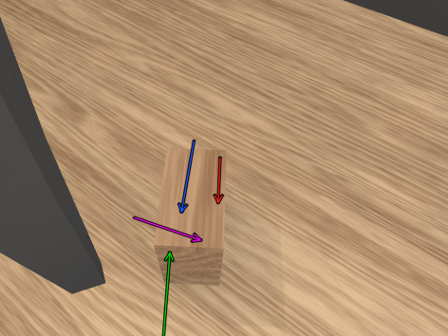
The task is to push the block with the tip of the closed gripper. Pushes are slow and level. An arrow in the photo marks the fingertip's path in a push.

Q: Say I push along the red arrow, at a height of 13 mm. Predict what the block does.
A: It slides, and turns clockwise by about 10° (seen from above).
